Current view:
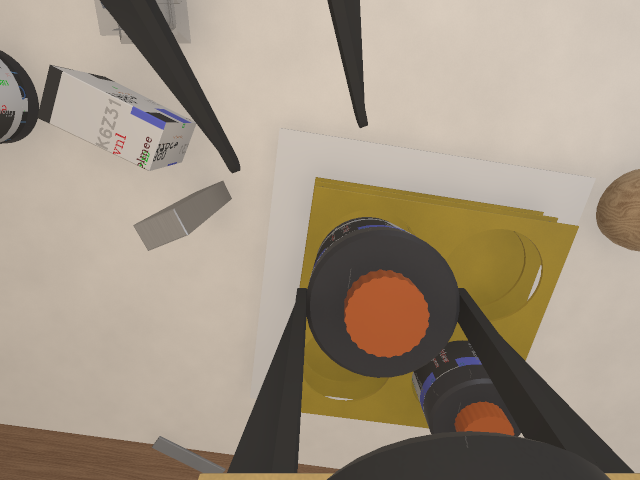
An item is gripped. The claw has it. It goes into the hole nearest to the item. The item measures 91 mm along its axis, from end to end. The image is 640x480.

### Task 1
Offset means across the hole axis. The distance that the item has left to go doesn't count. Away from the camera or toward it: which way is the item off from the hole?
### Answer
toward

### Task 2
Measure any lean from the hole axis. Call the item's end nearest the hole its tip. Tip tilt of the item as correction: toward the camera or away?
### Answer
As correction, the tip should be tilted 11° toward the camera.

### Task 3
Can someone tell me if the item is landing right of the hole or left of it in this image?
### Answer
It's landing left of it.

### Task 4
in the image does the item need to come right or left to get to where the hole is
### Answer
right
